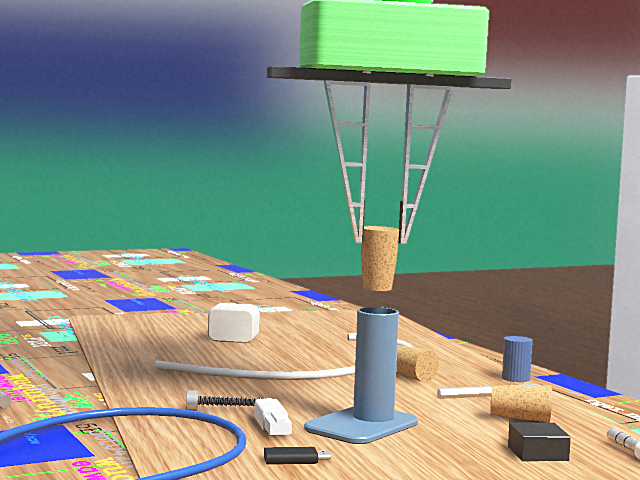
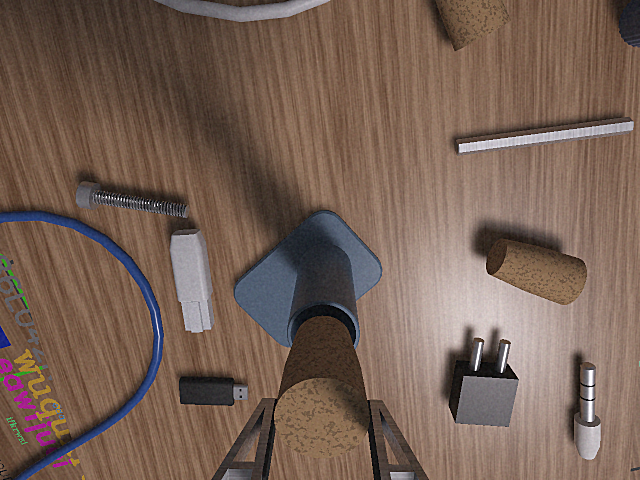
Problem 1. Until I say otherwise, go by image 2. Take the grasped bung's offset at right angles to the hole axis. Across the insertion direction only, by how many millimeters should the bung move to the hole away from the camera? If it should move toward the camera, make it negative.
+4 mm
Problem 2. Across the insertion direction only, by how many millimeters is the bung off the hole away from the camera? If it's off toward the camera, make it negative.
-4 mm
